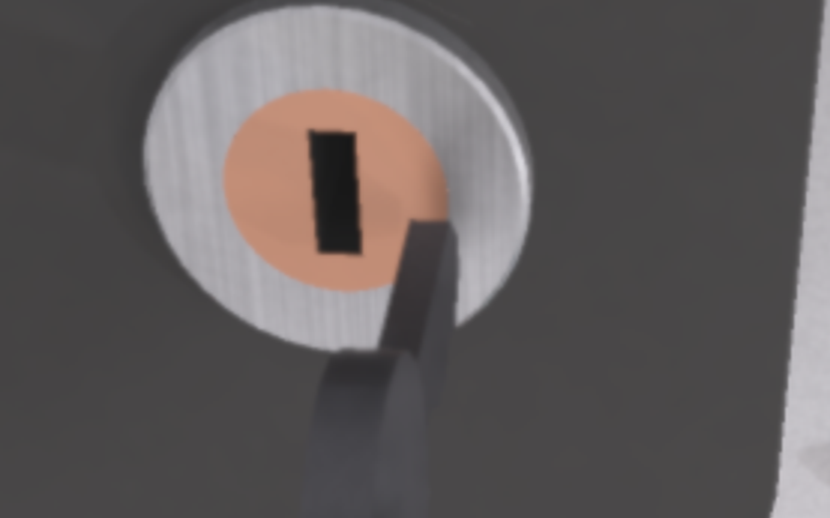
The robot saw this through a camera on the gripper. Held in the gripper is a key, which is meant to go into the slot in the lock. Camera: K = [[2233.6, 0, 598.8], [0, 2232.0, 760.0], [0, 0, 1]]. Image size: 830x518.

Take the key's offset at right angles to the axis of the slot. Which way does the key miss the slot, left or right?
right
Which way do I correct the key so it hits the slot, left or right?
left
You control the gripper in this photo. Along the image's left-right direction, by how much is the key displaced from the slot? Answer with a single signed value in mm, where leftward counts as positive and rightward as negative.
-7.1 mm
